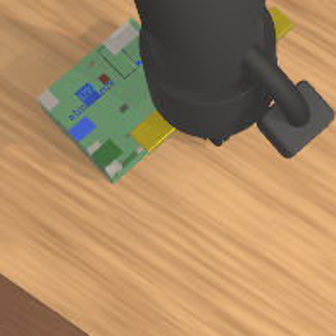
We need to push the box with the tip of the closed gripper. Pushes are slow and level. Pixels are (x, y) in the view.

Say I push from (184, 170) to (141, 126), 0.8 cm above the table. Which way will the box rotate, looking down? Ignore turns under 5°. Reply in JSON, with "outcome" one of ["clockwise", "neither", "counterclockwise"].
{"outcome": "neither"}
